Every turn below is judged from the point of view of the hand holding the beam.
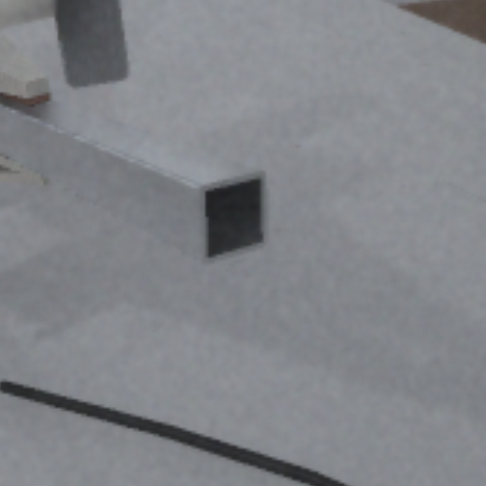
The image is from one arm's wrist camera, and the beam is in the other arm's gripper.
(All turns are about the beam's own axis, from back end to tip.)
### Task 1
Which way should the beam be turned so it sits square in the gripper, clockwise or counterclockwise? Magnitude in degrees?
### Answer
6 degrees clockwise
